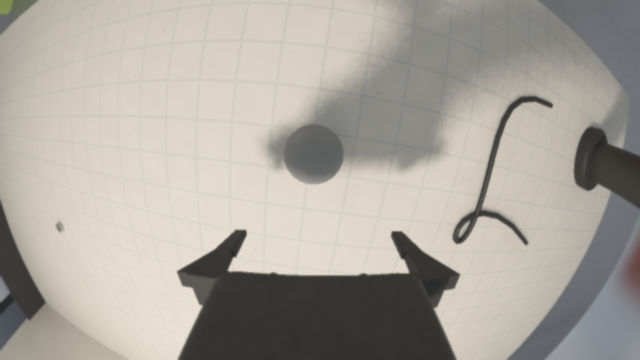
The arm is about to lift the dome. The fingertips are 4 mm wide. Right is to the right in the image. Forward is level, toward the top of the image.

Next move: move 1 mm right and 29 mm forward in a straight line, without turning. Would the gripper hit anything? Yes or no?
No
